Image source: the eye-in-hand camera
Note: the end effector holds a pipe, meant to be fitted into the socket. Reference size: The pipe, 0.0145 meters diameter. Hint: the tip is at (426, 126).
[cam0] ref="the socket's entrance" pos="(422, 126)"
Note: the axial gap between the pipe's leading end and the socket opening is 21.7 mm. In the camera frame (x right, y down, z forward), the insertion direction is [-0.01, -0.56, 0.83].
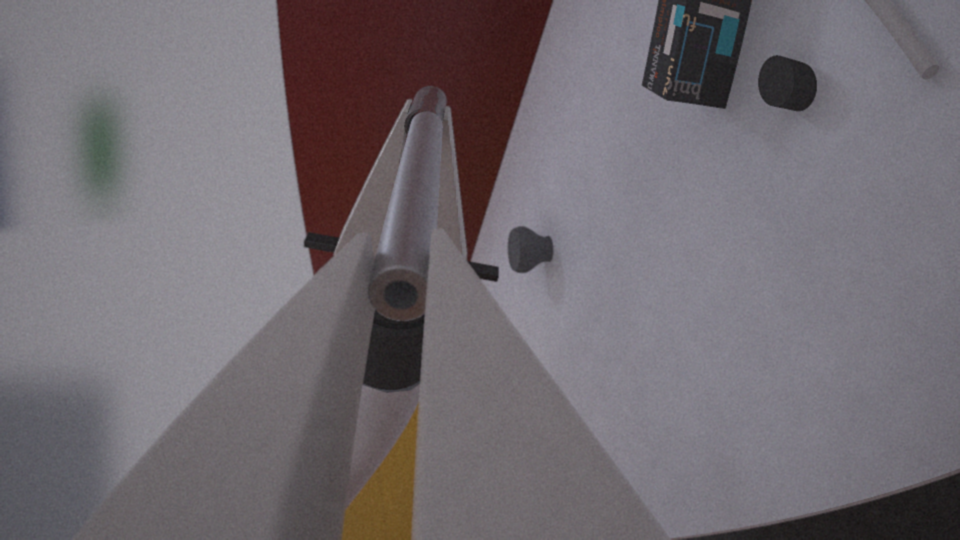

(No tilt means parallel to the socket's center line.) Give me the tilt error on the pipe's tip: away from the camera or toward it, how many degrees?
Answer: Away from the camera, 3°
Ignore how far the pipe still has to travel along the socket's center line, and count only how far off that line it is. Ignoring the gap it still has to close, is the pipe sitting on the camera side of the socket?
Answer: Yes
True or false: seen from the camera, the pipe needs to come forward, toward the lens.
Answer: False
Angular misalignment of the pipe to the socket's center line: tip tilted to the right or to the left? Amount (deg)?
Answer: Left, 2°
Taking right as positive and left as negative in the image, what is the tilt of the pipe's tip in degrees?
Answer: -2°
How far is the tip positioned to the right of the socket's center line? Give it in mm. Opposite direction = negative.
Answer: 1.7
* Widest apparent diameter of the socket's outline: 32 px
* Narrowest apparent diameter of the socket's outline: 29 px
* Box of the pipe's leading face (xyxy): [410, 111, 442, 142]
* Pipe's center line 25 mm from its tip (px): (423, 143)
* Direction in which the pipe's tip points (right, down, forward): [-0.05, -0.52, 0.85]
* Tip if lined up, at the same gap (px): (418, 141)
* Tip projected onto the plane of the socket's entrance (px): (430, 113)
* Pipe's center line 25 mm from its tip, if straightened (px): (421, 146)
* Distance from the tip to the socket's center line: 8.1 mm
